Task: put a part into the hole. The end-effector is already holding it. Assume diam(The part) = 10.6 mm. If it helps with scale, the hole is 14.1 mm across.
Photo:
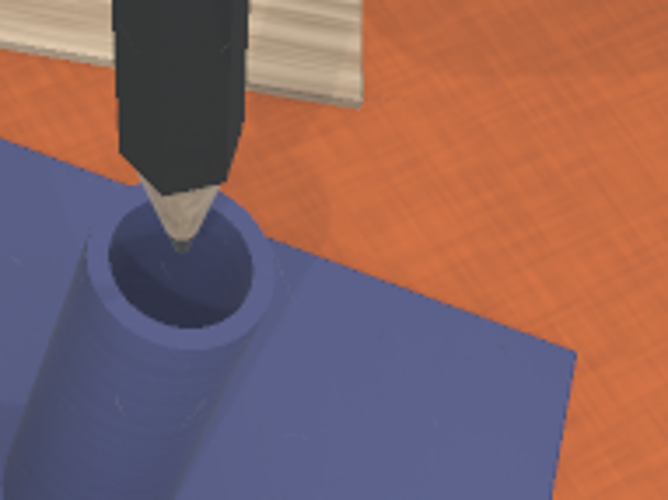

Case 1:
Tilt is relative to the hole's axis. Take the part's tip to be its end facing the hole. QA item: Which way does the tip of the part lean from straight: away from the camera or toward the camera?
The tip leans 13° away from the camera.
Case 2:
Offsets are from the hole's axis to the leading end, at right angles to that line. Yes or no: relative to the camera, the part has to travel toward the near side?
No
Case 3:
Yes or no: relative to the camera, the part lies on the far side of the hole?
No
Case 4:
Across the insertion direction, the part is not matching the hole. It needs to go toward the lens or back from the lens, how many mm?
Back from the lens, 4.1 mm.
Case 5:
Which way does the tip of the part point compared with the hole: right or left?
Right
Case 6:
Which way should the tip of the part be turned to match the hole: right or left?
Left
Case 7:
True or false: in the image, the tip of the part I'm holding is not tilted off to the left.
True
